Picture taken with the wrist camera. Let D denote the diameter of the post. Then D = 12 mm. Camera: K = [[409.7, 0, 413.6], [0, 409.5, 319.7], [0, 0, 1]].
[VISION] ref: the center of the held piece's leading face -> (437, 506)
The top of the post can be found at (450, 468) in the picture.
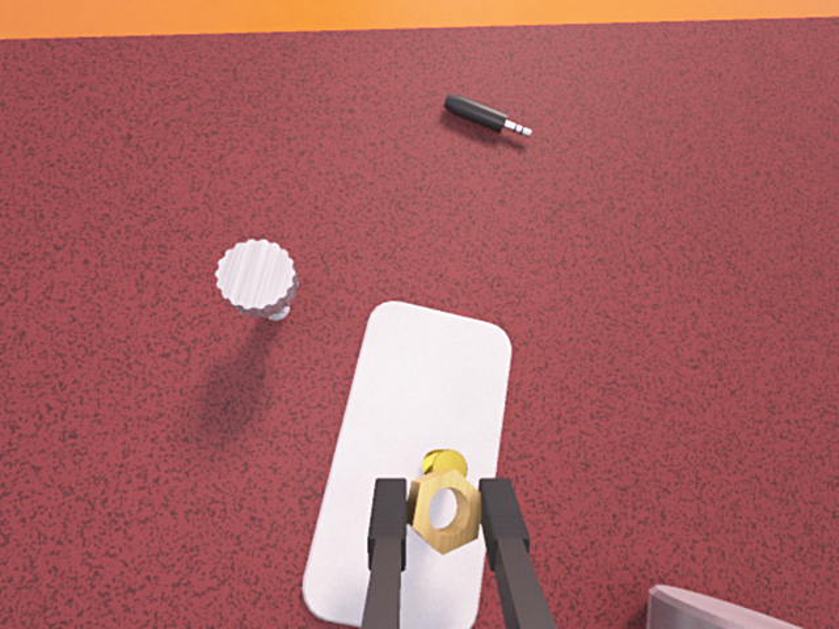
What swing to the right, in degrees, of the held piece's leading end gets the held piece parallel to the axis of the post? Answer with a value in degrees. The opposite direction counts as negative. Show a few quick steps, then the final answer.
Leading end at (437, 506)
10 mm back along its center line: (449, 510)
If it were straight, that would be at (444, 511)
The difference has a component of 5.1 px to the right
At about 3.55 px/mm, that's 5.1 / 3.55 = 1.4 mm
Its tail end leans asin(1.4 / 10) = 8° that way, so its leading end points to the left
Answer: 8

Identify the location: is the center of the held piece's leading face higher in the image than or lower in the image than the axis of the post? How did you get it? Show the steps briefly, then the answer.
Leading end at (437, 506), post at (450, 468)
Gap along the axis ≈ 2.8 mm
Pushed straight on, it lands at (435, 504)
Its miss has a component of 36.1 px toward the bottom of the picture
Scale that way ≈ 3.46 px/mm
Offset = 36.1 / 3.46 = 10.4 mm
Answer: Lower

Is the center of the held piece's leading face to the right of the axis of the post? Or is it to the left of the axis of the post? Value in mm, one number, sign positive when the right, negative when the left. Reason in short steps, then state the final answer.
Leading end at (437, 506), post at (450, 468)
Gap along the axis ≈ 2.8 mm
Pushed straight on, it lands at (435, 504)
Its miss has a component of 15.0 px to the left
Scale that way ≈ 3.16 px/mm
Offset = 15.0 / 3.16 = 4.7 mm
Answer: -4.7

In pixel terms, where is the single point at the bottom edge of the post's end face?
(450, 488)

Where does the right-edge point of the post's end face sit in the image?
(467, 468)

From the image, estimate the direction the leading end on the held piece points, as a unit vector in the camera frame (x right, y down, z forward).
[-0.27, 0.29, 0.92]

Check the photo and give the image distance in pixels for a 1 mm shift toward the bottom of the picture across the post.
3.4

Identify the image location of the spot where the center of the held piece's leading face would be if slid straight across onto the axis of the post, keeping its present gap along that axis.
(452, 469)

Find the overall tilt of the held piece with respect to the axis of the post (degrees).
8
